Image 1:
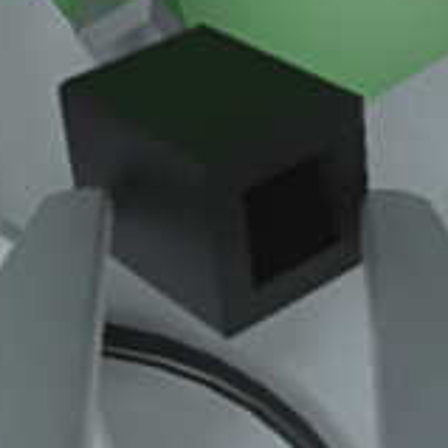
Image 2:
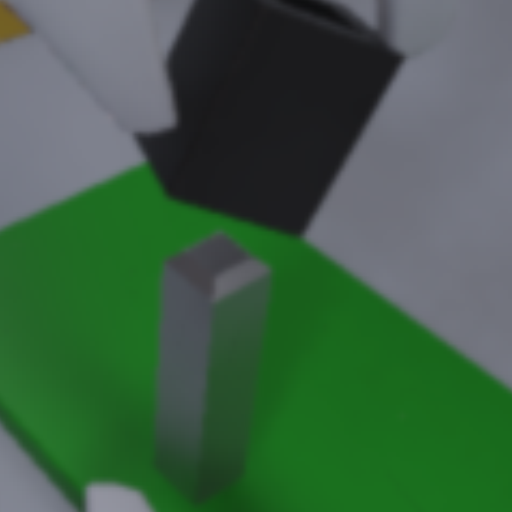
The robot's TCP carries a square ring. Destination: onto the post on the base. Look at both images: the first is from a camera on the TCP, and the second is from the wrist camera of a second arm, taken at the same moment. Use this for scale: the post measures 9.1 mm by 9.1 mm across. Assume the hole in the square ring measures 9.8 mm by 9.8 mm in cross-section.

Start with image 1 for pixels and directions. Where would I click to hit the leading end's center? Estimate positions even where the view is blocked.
x=143, y=130

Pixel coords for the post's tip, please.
x=138, y=51

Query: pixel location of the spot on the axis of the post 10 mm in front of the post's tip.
x=156, y=112

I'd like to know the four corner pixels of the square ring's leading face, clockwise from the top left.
x=54, y=81, x=205, y=19, x=222, y=172, x=81, y=240

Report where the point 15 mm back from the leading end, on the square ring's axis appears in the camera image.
x=243, y=188

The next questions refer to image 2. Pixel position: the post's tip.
x=218, y=254

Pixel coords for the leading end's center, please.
x=213, y=184

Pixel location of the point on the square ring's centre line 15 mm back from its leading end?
x=276, y=62

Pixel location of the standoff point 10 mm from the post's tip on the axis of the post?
x=224, y=187

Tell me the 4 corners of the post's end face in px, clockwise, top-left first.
x=184, y=251, x=220, y=232, x=252, y=257, x=216, y=276

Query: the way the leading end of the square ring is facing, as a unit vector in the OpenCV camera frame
[-0.37, 0.81, 0.45]

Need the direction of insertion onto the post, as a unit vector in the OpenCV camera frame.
[0.04, 0.72, 0.69]

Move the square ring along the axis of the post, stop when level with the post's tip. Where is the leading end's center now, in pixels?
x=207, y=260

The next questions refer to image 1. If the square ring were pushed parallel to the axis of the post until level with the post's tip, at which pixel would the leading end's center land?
x=124, y=60

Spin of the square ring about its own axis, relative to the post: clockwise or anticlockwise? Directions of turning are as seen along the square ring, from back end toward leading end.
Clockwise

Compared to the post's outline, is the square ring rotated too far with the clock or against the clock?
with

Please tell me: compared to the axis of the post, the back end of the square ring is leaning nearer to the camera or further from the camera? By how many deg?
7 degrees nearer

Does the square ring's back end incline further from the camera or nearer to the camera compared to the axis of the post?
Nearer

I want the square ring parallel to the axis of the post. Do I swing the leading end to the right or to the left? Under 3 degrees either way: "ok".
Right

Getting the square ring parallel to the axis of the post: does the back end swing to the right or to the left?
Left
